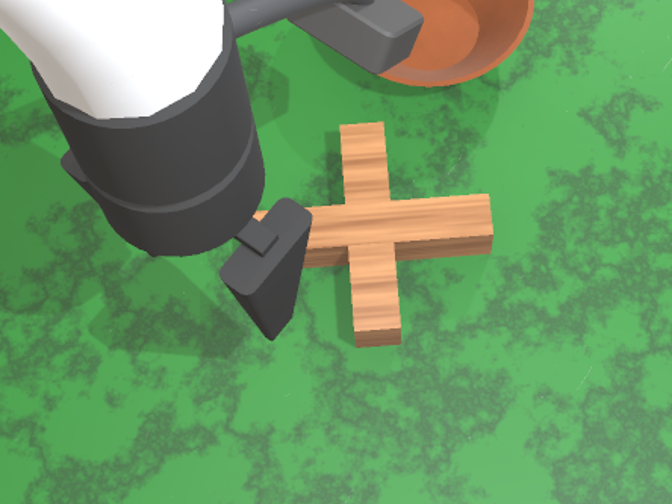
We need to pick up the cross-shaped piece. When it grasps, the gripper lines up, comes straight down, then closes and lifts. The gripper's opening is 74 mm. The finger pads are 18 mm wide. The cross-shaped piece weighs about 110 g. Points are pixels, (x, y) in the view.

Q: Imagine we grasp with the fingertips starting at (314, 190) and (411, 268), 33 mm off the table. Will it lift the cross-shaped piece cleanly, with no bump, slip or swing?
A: No.
